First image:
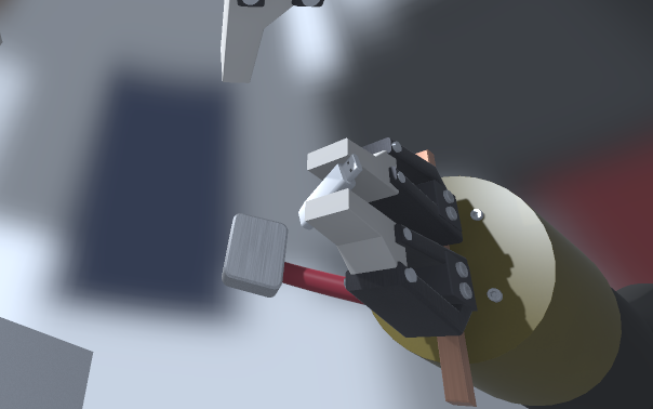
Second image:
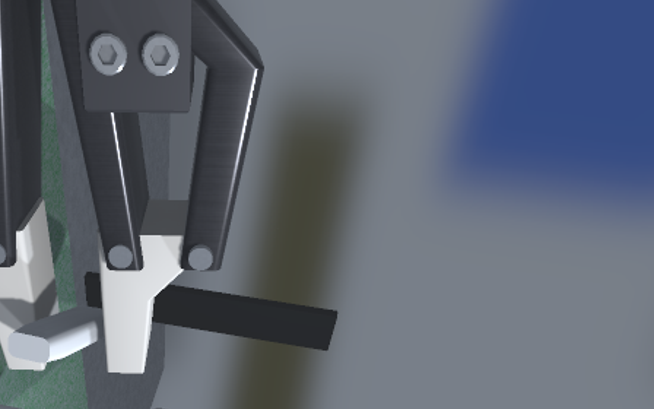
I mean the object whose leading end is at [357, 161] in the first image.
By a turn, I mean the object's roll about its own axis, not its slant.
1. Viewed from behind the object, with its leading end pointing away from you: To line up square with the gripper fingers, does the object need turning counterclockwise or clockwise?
Counterclockwise
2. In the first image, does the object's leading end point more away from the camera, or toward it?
Toward
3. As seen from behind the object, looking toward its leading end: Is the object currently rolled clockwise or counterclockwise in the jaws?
Clockwise
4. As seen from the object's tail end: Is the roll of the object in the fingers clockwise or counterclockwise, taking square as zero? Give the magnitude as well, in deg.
6° clockwise
